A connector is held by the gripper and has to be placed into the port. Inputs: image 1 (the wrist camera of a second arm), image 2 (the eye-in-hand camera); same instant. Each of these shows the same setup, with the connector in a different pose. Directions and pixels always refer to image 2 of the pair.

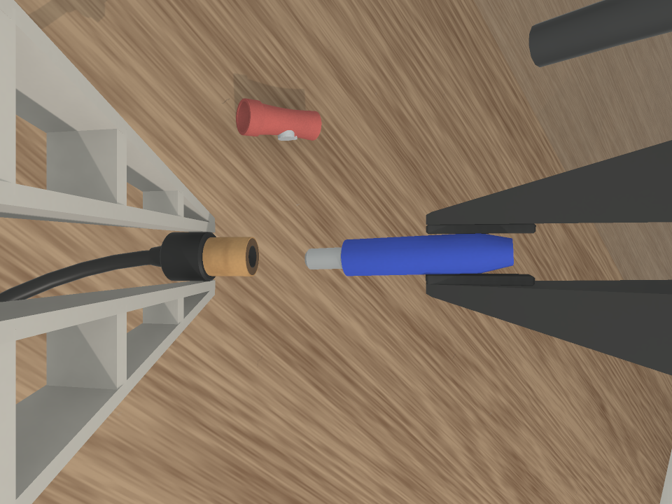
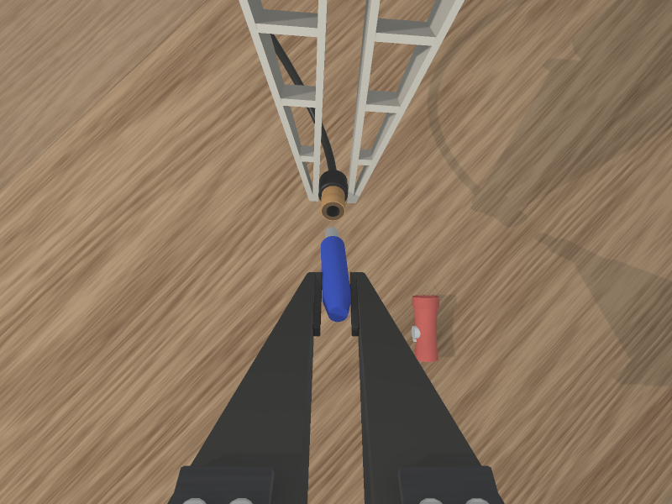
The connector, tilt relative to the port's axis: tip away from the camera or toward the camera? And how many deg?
10° away

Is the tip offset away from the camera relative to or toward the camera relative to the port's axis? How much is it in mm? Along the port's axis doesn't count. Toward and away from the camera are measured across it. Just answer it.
1.3 mm toward
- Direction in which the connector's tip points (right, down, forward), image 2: [-0.05, -0.54, 0.84]

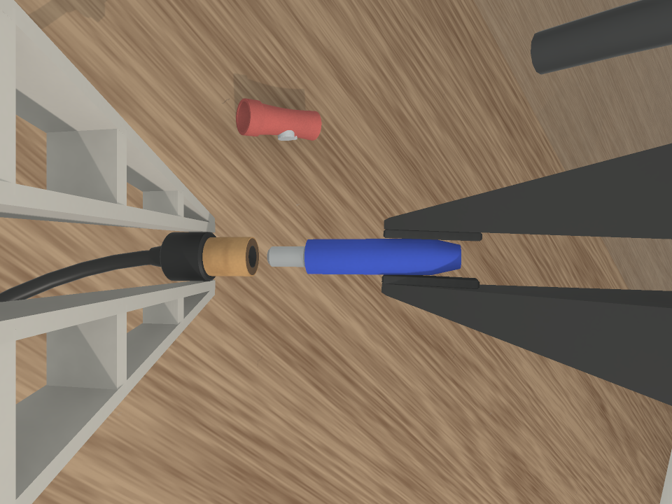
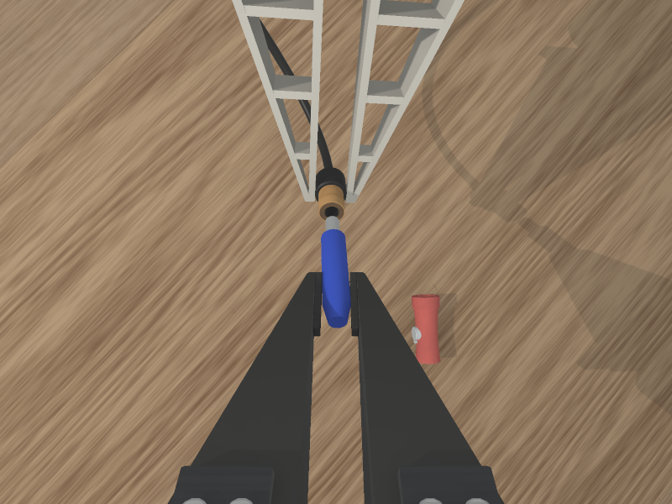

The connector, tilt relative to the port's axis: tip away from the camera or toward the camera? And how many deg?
0°

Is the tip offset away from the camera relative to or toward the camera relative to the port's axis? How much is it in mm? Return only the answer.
0.2 mm away
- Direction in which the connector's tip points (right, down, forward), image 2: [-0.04, -0.69, 0.72]

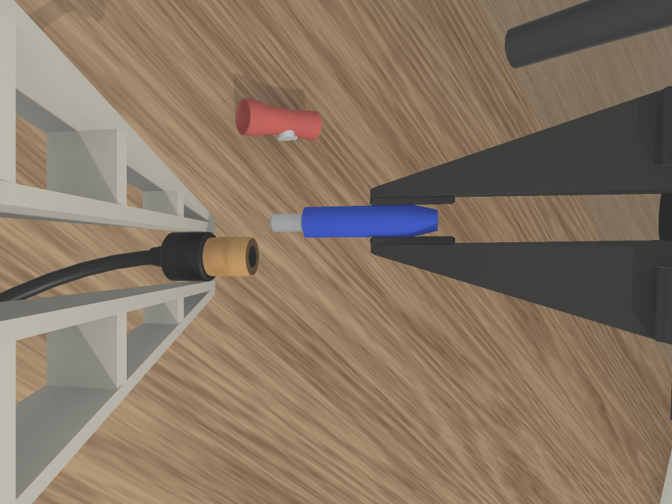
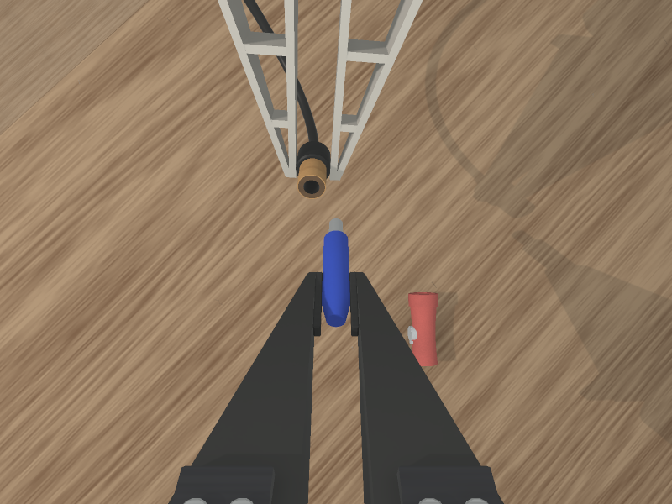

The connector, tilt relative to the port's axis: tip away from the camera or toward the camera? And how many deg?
1° away

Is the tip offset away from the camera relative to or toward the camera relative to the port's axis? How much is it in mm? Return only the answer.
16.3 mm away
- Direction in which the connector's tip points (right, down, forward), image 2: [0.00, -0.66, 0.75]

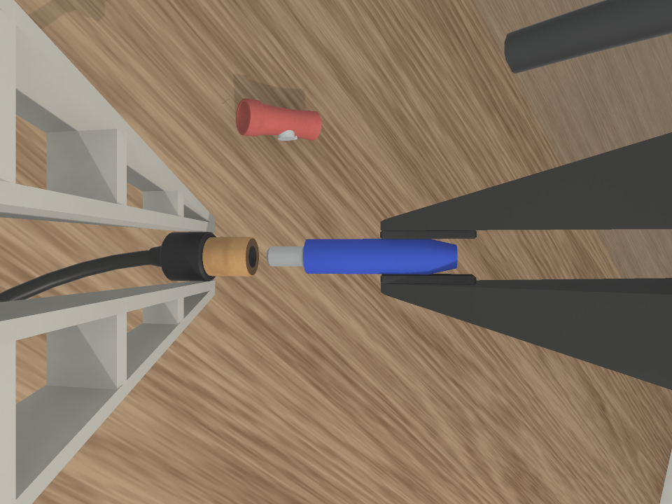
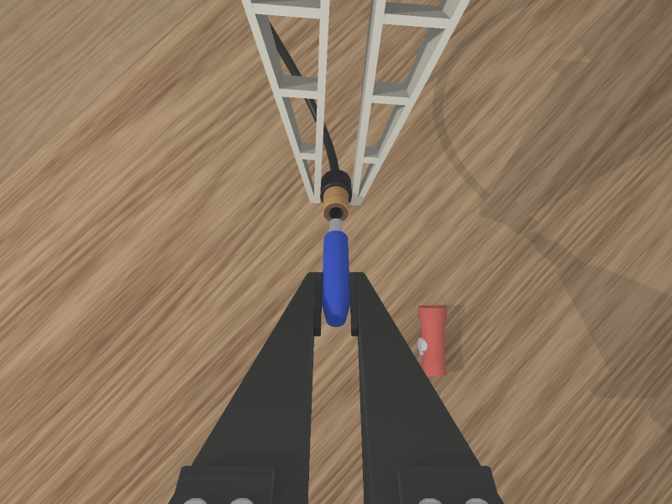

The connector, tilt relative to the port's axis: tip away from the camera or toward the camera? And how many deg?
0°

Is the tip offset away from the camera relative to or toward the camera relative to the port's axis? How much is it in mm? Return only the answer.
1.8 mm away
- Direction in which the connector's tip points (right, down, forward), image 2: [0.00, -0.66, 0.75]

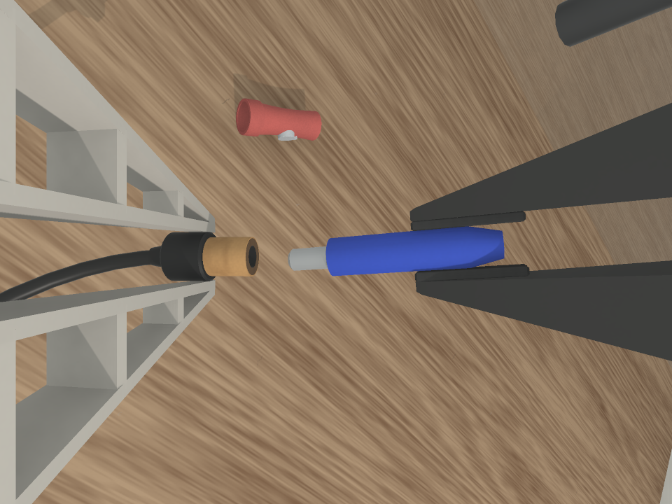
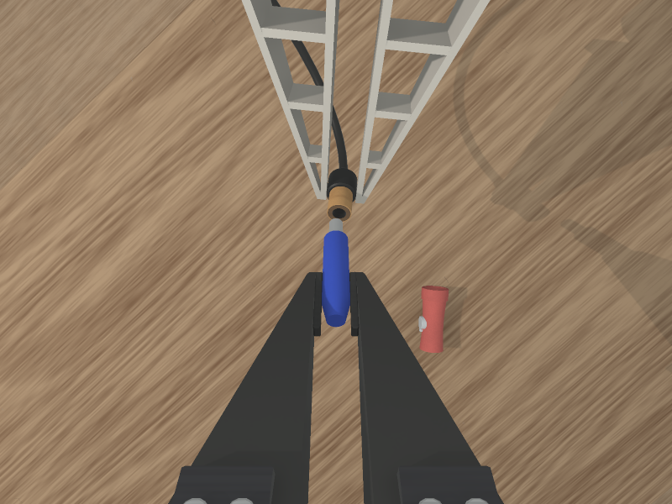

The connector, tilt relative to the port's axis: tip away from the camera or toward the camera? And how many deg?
8° away

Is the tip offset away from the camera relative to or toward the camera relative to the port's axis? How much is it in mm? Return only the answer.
6.9 mm toward
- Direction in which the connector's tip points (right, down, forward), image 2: [0.00, -0.66, 0.75]
